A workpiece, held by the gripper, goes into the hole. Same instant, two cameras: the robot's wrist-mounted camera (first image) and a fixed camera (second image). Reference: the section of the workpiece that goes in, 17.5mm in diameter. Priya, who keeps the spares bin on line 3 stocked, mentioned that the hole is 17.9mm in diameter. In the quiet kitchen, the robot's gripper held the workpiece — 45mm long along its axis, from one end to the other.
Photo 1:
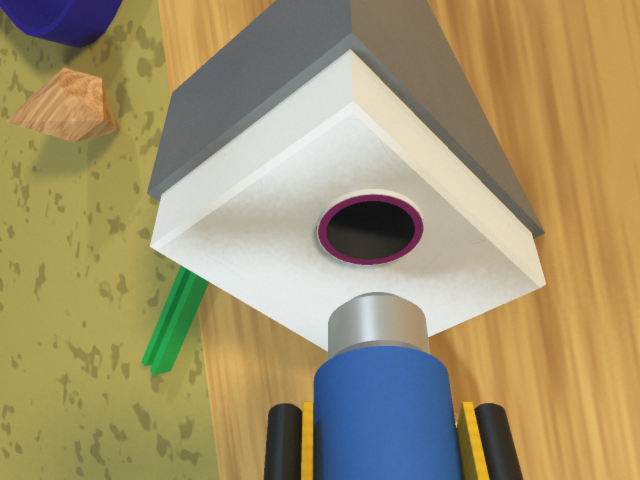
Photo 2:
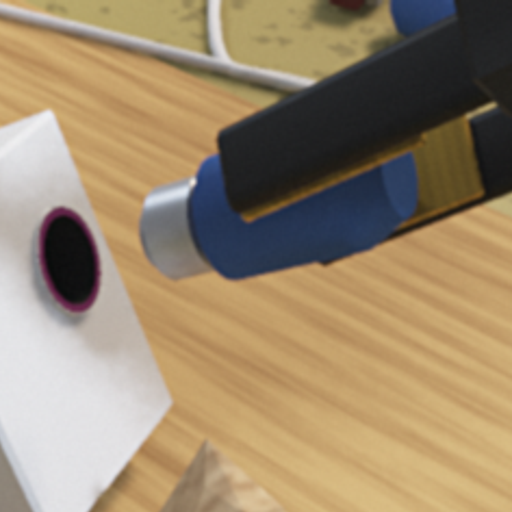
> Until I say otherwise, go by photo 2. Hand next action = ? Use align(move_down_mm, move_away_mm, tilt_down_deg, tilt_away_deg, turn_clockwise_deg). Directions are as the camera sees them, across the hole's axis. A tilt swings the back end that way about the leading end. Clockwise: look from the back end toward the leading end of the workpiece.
align(0.0, 0.0, 0, 0, 0)
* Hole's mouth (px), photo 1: (370, 231)
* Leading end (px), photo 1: (375, 311)
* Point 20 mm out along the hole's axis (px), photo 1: (376, 314)
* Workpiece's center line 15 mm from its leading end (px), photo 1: (381, 386)
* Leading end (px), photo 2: (156, 236)
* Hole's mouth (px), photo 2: (70, 260)
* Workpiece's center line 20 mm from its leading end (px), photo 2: (256, 210)
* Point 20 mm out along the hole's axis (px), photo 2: (159, 235)
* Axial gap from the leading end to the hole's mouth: 19.5 mm
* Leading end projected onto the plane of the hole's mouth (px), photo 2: (70, 260)
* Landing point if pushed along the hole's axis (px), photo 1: (370, 231)
